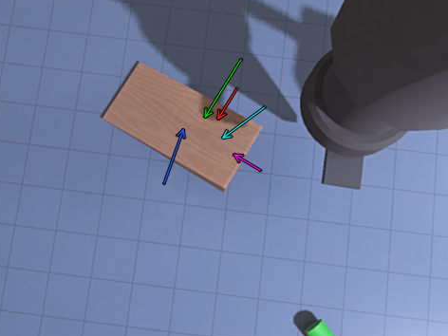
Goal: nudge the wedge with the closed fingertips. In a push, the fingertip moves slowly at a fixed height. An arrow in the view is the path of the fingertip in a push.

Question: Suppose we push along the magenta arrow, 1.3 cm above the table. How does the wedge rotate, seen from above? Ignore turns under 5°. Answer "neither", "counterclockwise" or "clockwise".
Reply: neither
